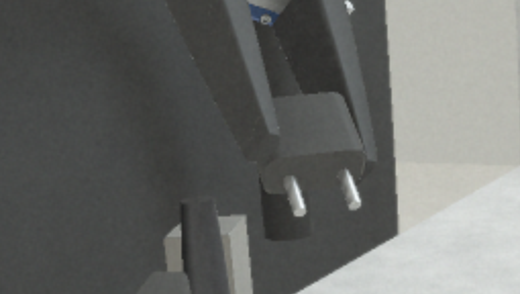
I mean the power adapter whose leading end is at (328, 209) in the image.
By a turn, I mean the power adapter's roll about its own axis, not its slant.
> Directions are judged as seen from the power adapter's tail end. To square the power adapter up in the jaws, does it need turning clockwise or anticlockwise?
anticlockwise
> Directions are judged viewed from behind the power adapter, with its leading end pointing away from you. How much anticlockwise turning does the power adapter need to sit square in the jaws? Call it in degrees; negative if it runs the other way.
27.3
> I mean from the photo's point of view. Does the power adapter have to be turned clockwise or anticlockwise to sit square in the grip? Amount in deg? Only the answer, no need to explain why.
27.3 degrees clockwise
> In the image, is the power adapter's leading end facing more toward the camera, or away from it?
toward
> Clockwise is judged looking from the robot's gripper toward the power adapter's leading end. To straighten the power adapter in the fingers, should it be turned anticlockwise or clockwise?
anticlockwise
